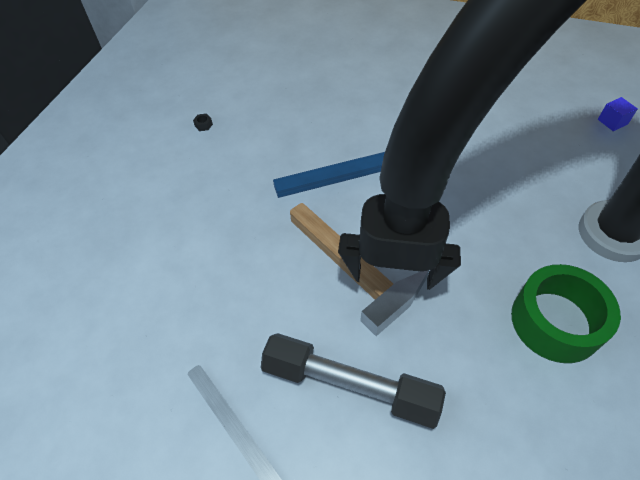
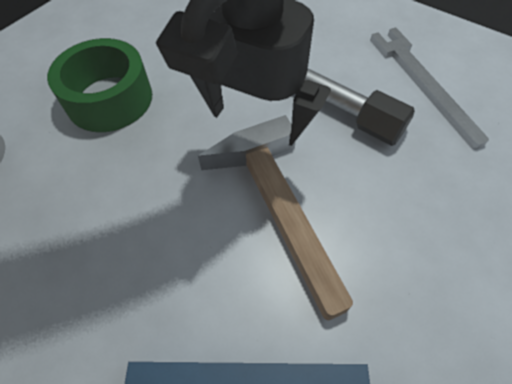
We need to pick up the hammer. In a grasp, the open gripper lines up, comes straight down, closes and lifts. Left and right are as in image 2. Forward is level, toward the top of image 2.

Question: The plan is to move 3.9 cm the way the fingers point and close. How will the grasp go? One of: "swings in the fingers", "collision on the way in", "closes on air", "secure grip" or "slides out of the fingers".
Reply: secure grip
